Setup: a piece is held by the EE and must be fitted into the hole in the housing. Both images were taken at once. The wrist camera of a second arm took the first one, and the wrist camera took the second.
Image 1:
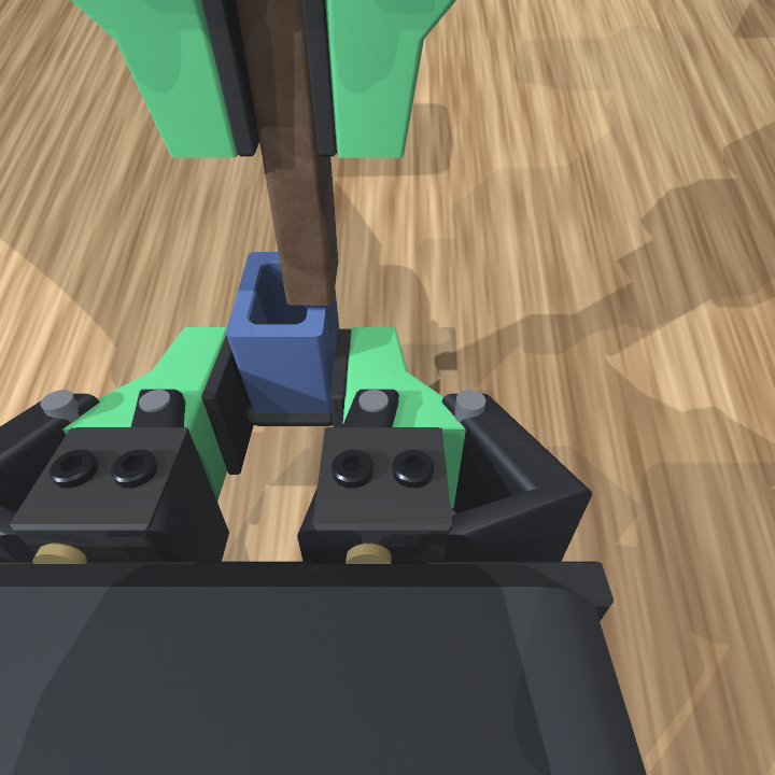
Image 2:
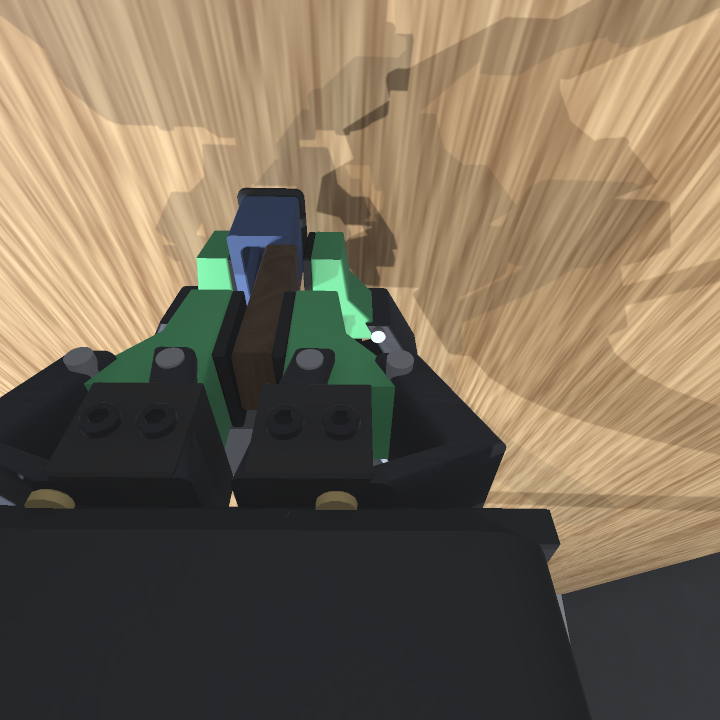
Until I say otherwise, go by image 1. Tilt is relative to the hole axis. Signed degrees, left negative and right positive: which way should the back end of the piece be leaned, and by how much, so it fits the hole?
-2°

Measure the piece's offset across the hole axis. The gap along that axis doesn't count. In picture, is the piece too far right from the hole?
Yes

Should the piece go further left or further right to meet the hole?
left

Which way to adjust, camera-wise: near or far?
Near.

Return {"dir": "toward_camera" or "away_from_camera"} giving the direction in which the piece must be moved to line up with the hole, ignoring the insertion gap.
{"dir": "toward_camera"}

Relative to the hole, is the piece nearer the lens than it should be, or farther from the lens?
Farther

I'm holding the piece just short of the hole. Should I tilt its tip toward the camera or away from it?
Away from the camera.
